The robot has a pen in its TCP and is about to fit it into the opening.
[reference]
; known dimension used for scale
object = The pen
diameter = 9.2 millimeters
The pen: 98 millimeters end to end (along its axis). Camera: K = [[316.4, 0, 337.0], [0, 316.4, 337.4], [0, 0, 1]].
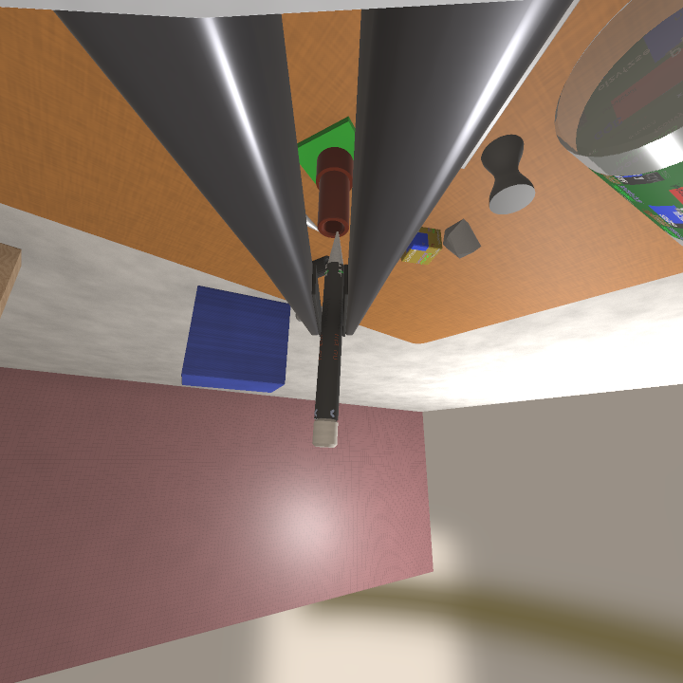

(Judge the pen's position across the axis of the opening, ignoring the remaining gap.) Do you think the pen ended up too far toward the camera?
Yes
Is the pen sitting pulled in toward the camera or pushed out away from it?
Pulled in toward the camera, 7.8 mm.
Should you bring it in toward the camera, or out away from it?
Out away from it
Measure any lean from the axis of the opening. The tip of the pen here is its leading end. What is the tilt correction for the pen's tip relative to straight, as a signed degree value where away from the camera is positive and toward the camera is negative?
-2°
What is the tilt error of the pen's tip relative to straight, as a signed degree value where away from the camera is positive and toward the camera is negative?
+2°
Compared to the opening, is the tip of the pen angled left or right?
Right.
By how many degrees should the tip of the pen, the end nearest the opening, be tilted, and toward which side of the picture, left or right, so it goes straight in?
2° to the left
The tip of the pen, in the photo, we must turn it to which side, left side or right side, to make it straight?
left
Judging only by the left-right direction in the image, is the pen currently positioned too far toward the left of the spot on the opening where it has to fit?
No
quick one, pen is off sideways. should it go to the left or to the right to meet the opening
to the left
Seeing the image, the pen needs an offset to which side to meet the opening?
The left
